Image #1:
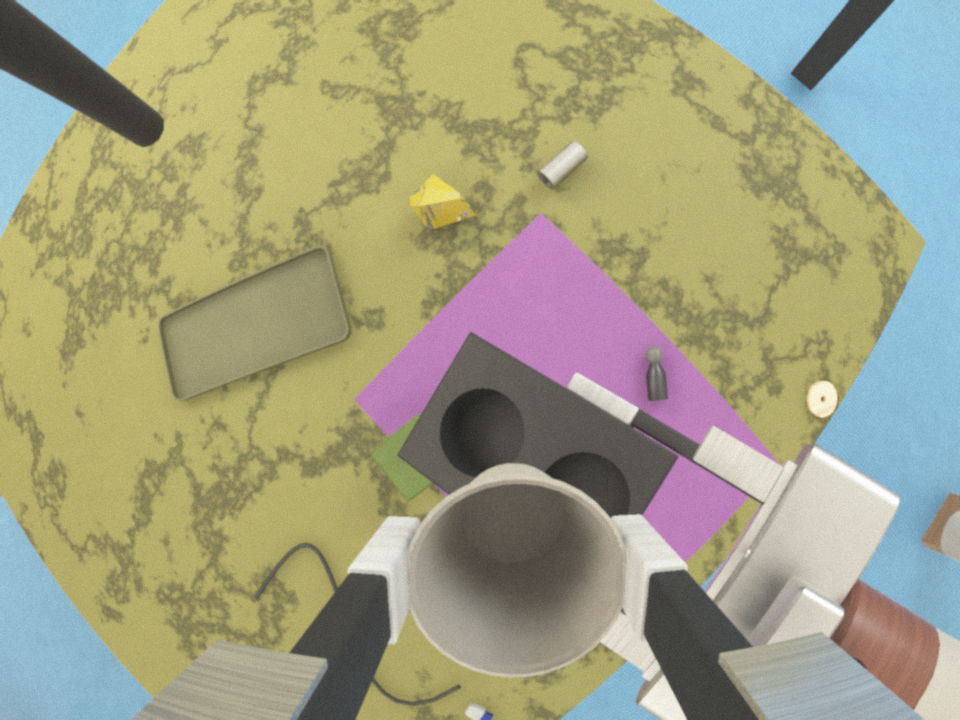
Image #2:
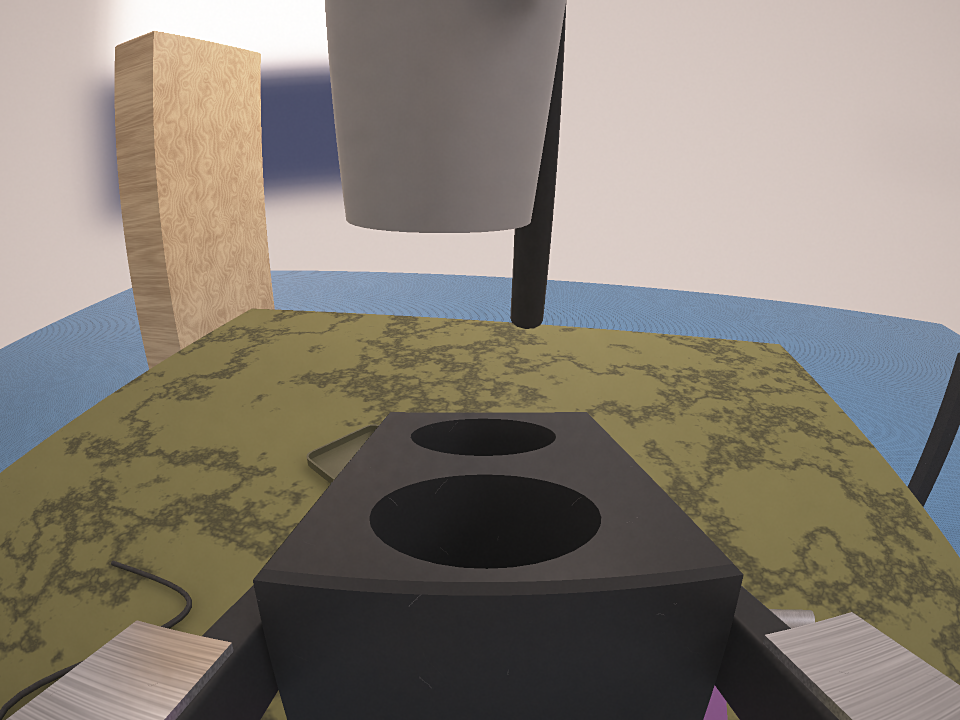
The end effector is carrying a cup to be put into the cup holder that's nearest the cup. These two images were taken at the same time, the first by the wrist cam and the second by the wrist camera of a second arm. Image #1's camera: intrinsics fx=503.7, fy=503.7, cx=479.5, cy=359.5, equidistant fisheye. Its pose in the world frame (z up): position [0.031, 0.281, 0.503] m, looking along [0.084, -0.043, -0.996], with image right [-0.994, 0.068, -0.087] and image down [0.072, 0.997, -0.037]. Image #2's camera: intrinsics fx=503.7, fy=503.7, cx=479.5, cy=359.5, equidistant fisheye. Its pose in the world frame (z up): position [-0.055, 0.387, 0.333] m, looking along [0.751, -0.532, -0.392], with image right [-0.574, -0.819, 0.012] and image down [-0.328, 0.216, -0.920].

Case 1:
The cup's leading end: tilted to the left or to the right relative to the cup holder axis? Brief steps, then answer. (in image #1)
Leading end at (512, 515)
50 mm back along its center line: (515, 561)
If it were straight, that would be at (463, 535)
The difference has a component of 49.3 px to the right
At about 3.42 px/mm, that's 49.3 / 3.42 = 14.4 mm
Its tail end leans asin(14.4 / 50) = 17° that way, so its leading end points to the left
Answer: Left
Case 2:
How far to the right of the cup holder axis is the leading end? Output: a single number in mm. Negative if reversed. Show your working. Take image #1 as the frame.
Leading end at (512, 515), cup holder at (582, 499)
Gap along the axis ≈ 59.9 mm
Pushed straight in, it lands at (546, 500)
Its miss has a component of 35.6 px to the left
Scale that way ≈ 2.03 px/mm
Offset = 35.6 / 2.03 = 17.5 mm
Answer: -17.5
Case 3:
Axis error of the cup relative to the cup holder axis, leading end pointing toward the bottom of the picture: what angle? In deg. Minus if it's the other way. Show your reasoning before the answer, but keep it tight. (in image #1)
Leading end at (512, 515)
50 mm back along its center line: (515, 561)
If it were straight, that would be at (463, 535)
The difference has a component of 25.0 px toward the bottom of the picture
At about 3.46 px/mm, that's 25.0 / 3.46 = 7.2 mm
Its tail end leans asin(7.2 / 50) = 8° that way, so its leading end points toward the top of the picture
Answer: -8
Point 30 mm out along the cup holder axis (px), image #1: (572, 506)
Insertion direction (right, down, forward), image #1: [0.34, 0.18, 0.92]
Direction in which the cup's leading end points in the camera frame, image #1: [0.05, 0.04, 1.00]
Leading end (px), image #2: (438, 216)
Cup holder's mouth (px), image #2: (485, 511)
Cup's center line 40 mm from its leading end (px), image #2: (443, 33)
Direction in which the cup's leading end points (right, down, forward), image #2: [-0.04, 0.91, 0.42]
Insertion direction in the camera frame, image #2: [0.00, 0.99, 0.11]
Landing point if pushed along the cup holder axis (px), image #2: (440, 486)
